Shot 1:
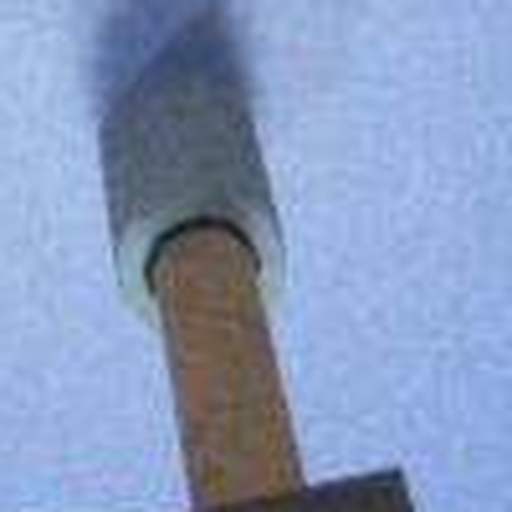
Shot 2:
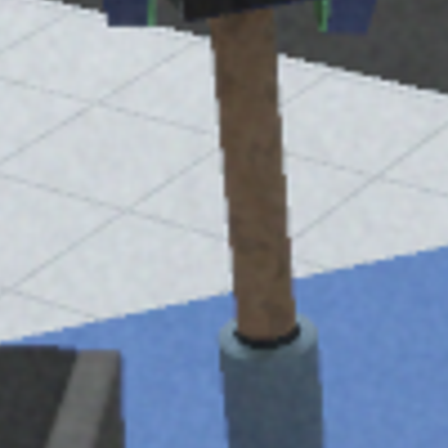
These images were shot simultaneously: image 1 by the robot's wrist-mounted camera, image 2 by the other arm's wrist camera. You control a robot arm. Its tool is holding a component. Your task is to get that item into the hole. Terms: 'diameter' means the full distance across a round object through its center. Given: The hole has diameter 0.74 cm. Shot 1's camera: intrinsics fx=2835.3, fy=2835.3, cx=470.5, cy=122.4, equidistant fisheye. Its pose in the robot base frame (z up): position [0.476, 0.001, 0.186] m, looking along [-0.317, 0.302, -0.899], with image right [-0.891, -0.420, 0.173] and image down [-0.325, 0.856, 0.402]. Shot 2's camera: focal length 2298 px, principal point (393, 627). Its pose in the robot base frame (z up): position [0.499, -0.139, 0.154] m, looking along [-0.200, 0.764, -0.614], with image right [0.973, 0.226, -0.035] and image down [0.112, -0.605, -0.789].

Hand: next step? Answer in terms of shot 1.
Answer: It's lined up and straight, so push it straight in.
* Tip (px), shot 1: (204, 276)
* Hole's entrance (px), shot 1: (202, 268)
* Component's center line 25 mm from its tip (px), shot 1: (245, 481)
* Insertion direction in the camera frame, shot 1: [-0.17, -0.40, 0.90]
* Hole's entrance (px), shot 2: (267, 332)
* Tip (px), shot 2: (266, 323)
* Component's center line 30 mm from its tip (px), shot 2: (245, 66)
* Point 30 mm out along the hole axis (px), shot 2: (247, 76)
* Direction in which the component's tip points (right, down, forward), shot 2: [0.04, 0.79, 0.61]
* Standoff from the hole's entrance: 1.1 mm
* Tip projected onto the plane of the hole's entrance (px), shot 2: (267, 332)
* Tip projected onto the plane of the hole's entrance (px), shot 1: (202, 268)
